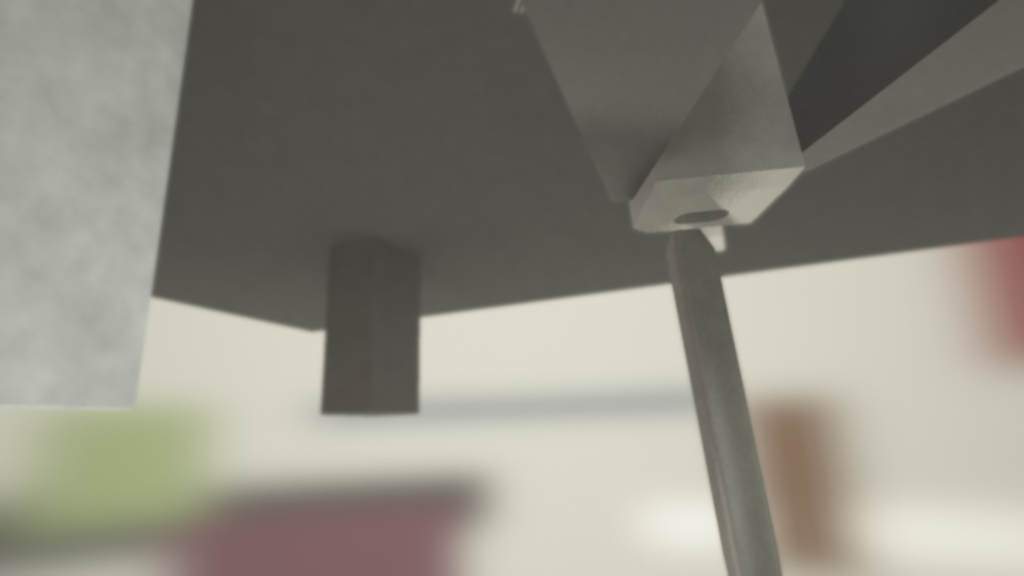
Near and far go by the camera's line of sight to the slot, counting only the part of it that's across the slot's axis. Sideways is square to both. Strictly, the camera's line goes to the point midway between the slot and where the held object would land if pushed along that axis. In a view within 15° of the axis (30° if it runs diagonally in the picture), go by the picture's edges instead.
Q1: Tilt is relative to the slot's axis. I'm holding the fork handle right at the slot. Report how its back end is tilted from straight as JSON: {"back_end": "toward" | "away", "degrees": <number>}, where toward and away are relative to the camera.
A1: {"back_end": "away", "degrees": 3}

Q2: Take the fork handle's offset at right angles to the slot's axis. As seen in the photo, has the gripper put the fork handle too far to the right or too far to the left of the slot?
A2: It has put it too far to the left.

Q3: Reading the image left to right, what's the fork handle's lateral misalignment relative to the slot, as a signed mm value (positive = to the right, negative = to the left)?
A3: -3.3 mm

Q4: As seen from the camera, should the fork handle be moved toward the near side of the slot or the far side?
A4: far

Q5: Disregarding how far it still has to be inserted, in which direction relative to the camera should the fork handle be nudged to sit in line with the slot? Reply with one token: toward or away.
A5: away
